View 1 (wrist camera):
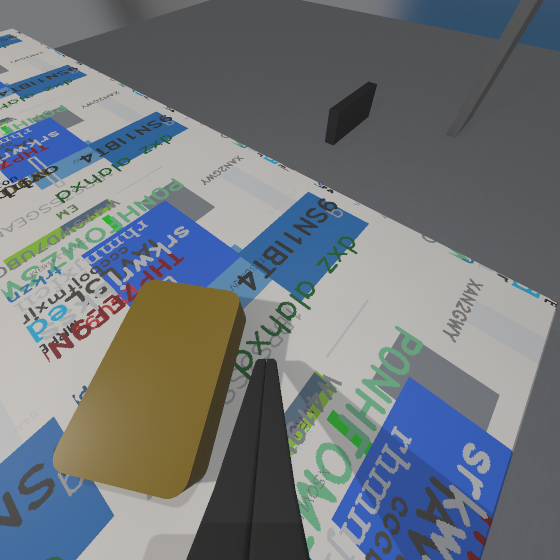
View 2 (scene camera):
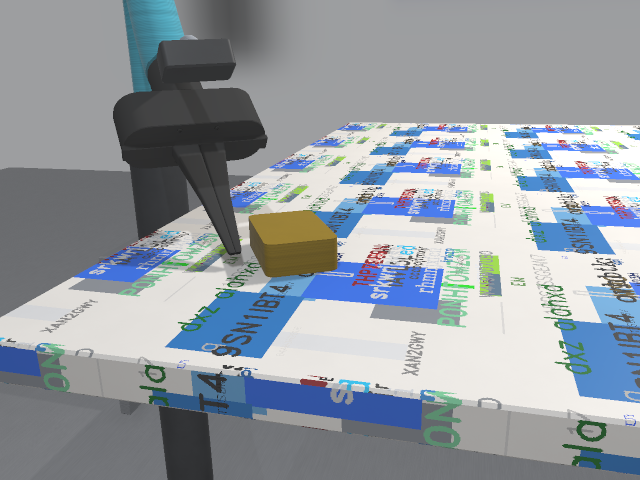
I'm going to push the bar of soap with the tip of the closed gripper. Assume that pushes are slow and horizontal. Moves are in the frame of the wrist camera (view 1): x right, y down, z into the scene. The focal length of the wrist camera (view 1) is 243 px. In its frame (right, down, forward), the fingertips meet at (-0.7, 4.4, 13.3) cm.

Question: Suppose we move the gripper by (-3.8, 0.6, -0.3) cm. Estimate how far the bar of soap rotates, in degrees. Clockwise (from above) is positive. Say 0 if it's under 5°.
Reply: 0

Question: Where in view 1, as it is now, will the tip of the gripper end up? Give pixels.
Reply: (194, 373)

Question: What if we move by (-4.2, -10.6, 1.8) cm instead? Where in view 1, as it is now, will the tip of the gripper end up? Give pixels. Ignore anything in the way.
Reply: (200, 181)

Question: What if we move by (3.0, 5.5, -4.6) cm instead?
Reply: (341, 557)
